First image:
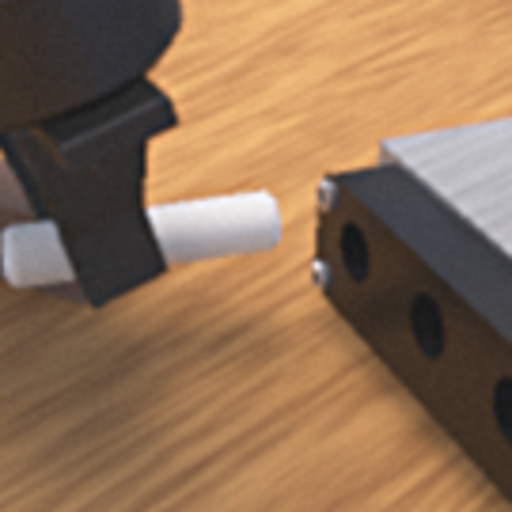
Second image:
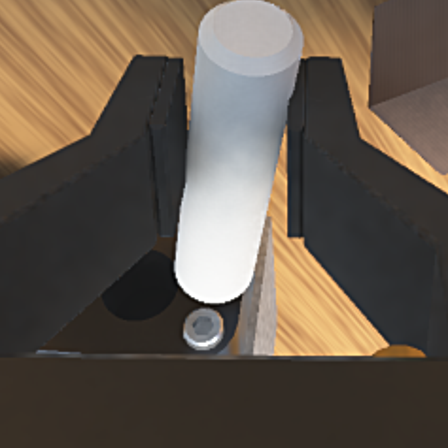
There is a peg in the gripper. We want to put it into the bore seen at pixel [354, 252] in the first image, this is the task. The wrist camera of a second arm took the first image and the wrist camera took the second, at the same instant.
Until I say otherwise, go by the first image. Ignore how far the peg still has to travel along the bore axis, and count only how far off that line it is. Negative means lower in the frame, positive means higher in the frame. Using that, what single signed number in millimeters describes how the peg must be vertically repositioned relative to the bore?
-10 mm
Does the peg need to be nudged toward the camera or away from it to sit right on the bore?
Toward it
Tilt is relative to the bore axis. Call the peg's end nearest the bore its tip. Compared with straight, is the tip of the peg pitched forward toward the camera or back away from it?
The tip is pitched forward toward the camera.
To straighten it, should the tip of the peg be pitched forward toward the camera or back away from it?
The tip should be pitched back away from the camera.
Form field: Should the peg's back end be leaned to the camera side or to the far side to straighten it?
The back end should be leaned 8.4° to the camera side.
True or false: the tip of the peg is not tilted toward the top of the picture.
True
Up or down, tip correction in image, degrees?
Up 2.7°
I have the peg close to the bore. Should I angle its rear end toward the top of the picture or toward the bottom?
Bottom
